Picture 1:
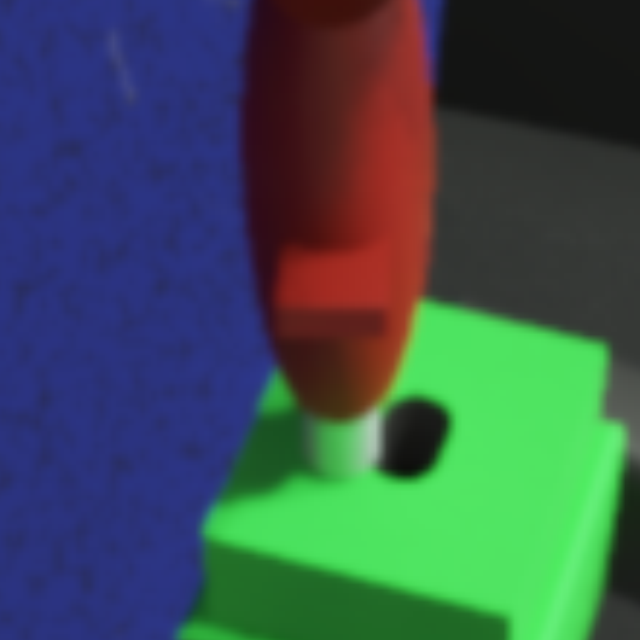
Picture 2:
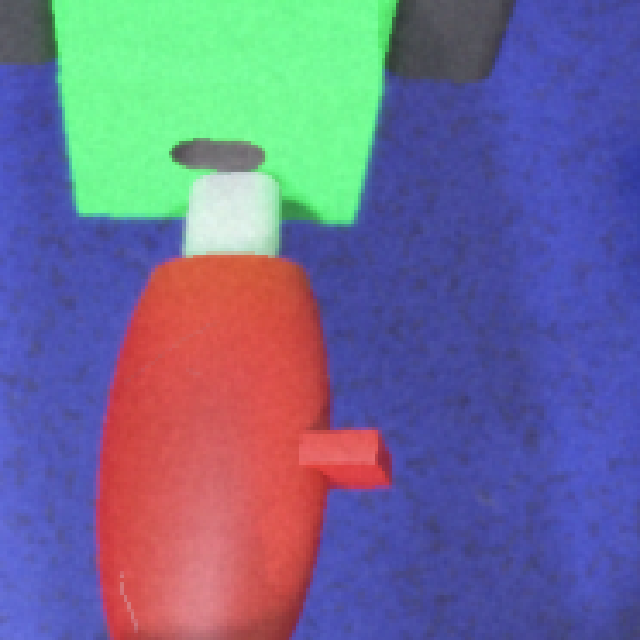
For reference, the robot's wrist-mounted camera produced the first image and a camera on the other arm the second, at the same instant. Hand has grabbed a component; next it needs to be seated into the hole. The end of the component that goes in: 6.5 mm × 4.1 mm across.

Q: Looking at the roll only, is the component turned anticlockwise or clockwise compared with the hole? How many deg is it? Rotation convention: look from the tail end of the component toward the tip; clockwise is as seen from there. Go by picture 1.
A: 17 deg anticlockwise
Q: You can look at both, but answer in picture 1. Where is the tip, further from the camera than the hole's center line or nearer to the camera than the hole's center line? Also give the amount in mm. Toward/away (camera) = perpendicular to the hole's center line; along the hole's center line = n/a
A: 0 mm
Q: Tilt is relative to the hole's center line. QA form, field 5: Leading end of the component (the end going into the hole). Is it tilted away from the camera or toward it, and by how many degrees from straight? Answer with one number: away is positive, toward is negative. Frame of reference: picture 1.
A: -3°
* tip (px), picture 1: [342, 436]
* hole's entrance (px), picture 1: [410, 437]
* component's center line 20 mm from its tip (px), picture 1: [336, 168]
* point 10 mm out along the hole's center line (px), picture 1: [414, 318]
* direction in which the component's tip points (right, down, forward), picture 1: [0.01, 0.63, 0.78]
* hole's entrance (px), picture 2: [218, 155]
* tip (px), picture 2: [236, 186]
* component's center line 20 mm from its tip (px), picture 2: [213, 457]
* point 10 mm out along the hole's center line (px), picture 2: [213, 286]
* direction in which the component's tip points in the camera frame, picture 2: [0.08, -0.95, 0.30]
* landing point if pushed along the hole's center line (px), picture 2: [236, 182]
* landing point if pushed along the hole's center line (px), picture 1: [342, 440]
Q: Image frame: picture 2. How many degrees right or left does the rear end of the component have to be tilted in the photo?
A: 3° right.
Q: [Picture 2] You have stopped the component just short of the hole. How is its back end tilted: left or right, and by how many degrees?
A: Left, 3°
